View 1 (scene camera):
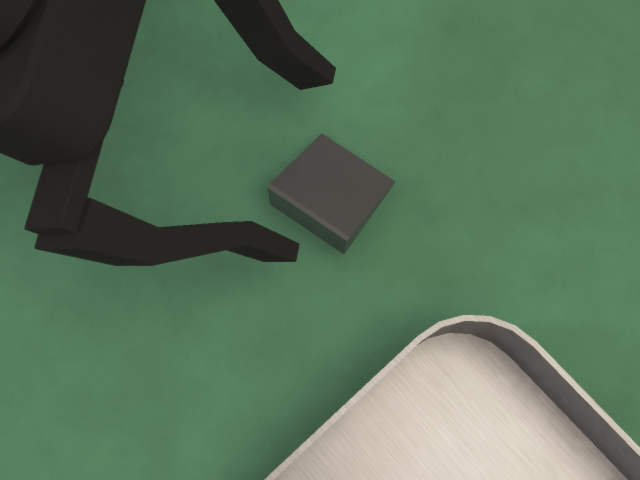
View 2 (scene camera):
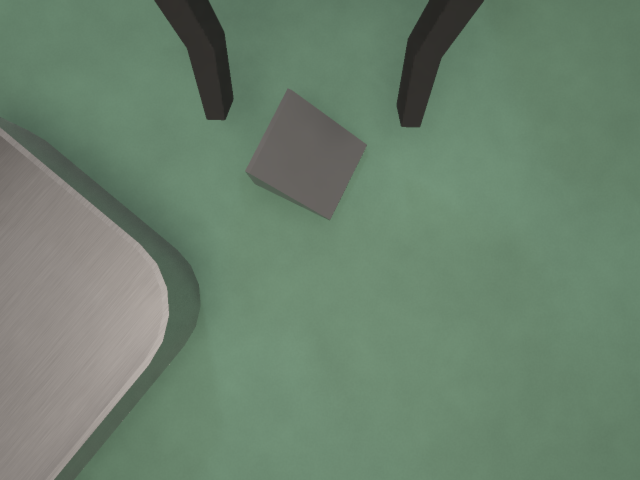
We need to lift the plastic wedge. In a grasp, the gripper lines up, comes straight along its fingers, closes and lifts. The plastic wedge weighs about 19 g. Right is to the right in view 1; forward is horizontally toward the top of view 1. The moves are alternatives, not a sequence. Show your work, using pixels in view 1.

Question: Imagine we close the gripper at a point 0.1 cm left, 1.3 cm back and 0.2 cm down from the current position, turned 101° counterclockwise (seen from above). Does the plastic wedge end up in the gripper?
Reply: Open fingertips: (212, 195) and (382, 194)
Their height above the table: 2.5 cm
Way in: clear.
The fingers overlap it by 0.5 cm from their tips.
They meet a corner or a slope.
That's too steep for friction to hold.
Answer: No.

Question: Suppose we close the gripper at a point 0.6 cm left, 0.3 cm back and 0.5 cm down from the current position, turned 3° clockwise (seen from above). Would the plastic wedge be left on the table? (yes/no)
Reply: Open fingertips: (262, 254) and (305, 101)
Their height above the table: 2.2 cm
Way in: clear.
The fingers overlap it by 0.5 cm from their tips.
They meet a corner or a slope.
That's too steep for friction to hold.
Answer: yes

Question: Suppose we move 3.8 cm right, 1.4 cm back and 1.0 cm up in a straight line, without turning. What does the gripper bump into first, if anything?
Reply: Path of the gripper's tip: (299, 163) to (397, 189)
Height above the table: 2.7 cm to 3.7 cm
Nothing is in the way.
Answer: Nothing
